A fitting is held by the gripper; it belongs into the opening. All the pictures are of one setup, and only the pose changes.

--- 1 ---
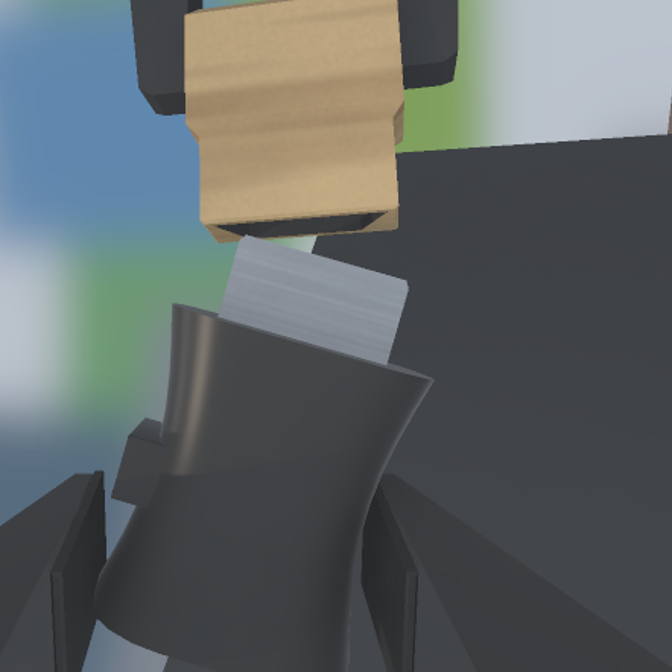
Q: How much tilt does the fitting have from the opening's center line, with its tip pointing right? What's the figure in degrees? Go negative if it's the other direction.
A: 18

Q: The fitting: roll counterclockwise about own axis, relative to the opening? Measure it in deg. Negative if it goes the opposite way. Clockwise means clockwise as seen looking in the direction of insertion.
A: -11

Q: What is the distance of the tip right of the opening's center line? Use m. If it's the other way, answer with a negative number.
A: 0.0027
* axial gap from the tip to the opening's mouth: 0.0048 m

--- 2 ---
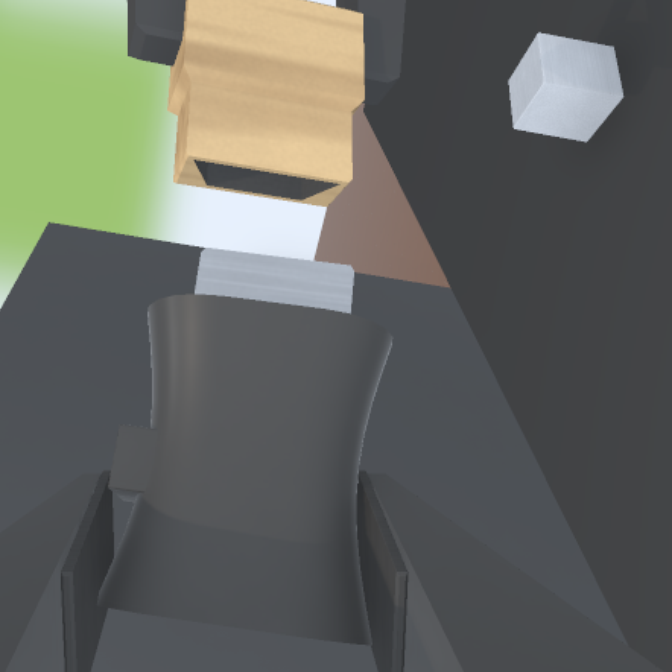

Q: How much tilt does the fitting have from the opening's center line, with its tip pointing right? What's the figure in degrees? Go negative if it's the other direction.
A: 5

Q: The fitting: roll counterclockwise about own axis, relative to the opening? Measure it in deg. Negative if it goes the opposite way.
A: 15

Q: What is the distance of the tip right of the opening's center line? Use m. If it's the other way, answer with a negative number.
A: 0.0026
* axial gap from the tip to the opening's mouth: 0.0126 m

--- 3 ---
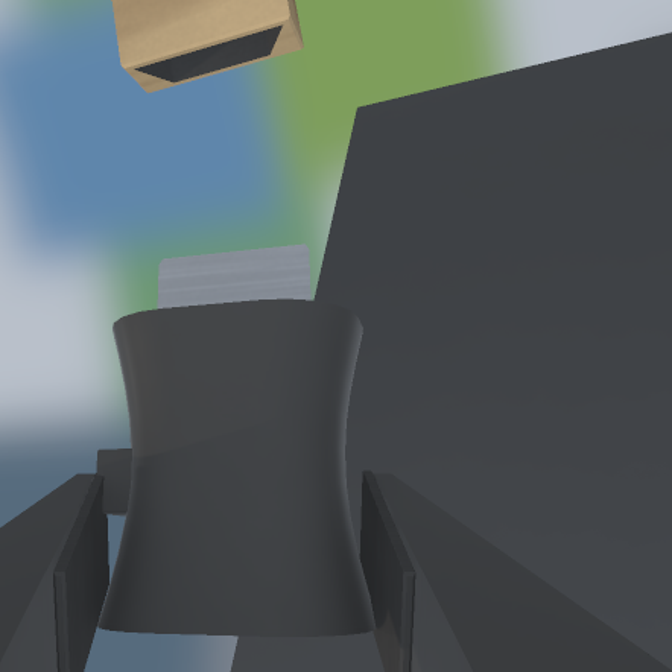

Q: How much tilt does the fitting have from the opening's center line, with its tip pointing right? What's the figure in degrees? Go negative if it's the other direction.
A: 8

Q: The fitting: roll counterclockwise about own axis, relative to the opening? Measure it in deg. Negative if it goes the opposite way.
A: -1

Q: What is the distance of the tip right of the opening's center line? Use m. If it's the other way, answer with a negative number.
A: -0.0011
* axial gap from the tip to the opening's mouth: 0.0290 m

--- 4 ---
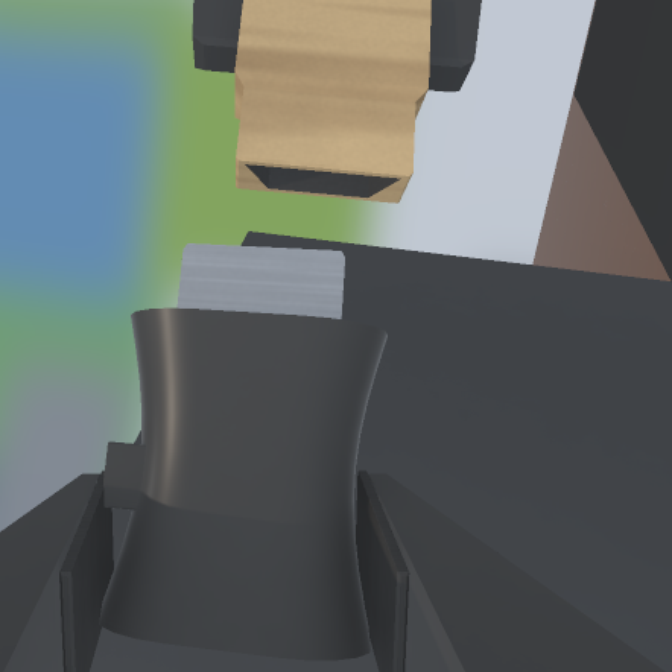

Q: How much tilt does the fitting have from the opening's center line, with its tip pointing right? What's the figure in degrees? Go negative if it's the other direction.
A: -1

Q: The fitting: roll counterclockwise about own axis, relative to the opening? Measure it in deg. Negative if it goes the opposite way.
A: 7

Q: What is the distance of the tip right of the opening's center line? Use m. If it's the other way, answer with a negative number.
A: -0.0069
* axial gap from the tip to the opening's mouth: 0.0132 m

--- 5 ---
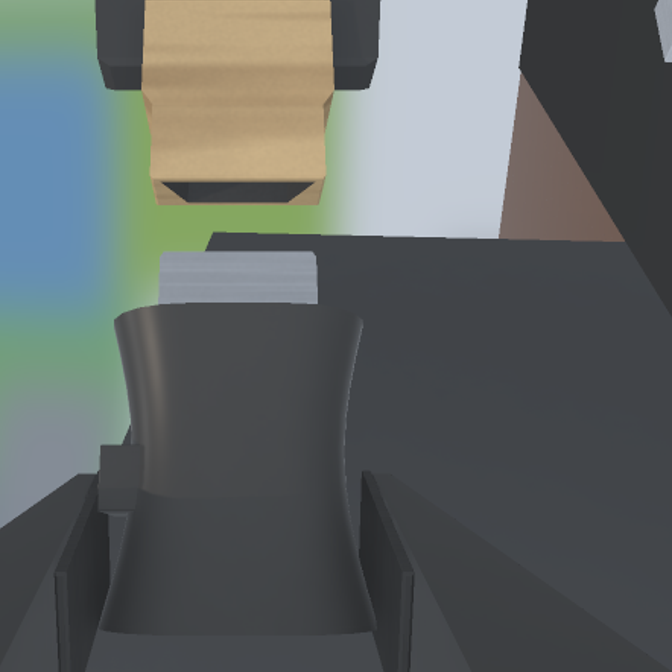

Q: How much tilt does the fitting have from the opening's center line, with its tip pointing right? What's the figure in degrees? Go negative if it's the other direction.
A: 0

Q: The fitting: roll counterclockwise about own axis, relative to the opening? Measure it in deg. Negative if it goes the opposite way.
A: 0

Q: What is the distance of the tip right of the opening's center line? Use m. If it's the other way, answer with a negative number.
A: 0.0000
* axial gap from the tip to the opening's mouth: 0.0106 m

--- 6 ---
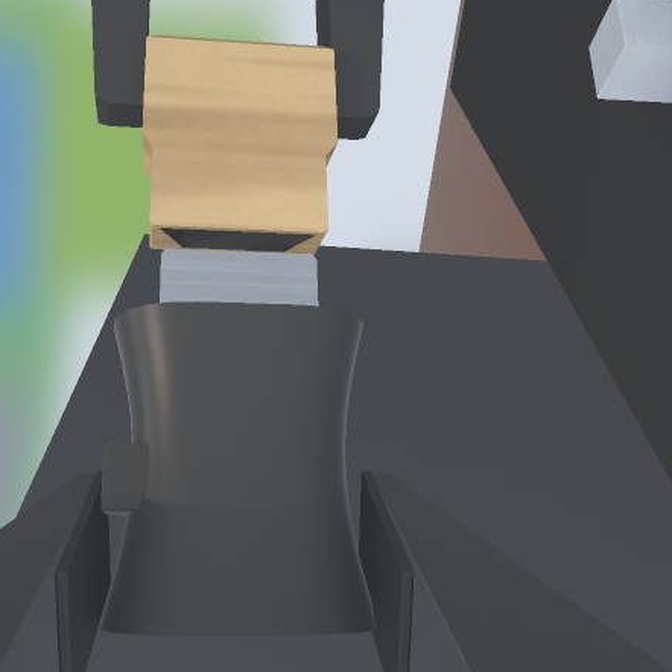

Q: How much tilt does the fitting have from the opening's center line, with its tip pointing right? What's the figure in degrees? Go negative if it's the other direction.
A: 0

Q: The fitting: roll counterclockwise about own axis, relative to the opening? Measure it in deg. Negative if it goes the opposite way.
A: 0

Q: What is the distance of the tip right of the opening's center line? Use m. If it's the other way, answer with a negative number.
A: 0.0001
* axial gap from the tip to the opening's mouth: 0.0029 m

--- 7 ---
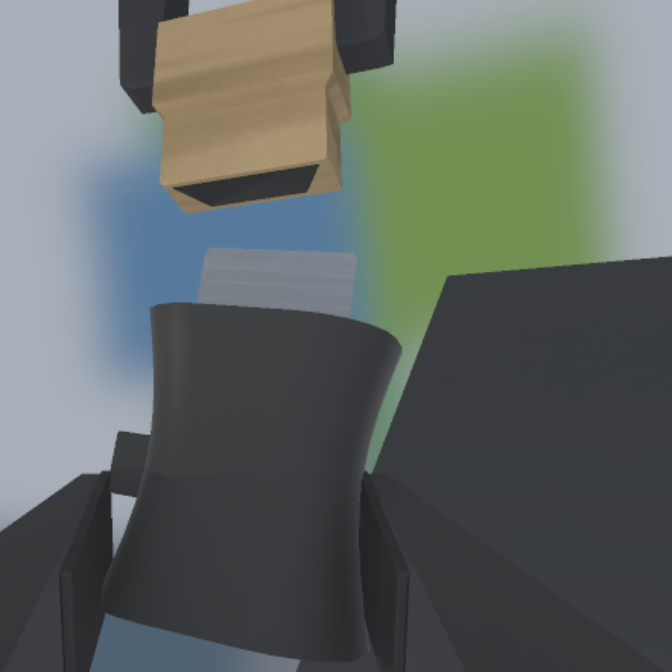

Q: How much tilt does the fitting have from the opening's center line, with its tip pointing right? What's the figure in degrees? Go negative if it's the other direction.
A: 8

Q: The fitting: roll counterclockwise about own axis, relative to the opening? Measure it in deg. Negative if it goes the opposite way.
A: 0

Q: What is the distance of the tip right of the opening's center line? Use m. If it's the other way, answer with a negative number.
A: 0.0052
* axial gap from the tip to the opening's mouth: 0.0116 m

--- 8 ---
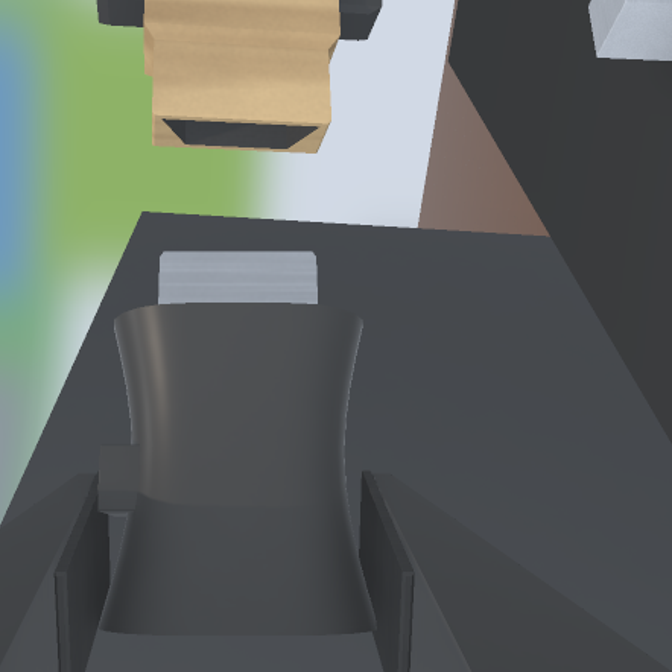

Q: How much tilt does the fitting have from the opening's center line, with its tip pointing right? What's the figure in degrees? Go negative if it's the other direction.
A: 0

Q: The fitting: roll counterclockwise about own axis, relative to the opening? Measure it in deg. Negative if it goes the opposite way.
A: 6

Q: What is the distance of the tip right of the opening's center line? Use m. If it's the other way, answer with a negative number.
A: -0.0003
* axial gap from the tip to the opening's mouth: 0.0174 m
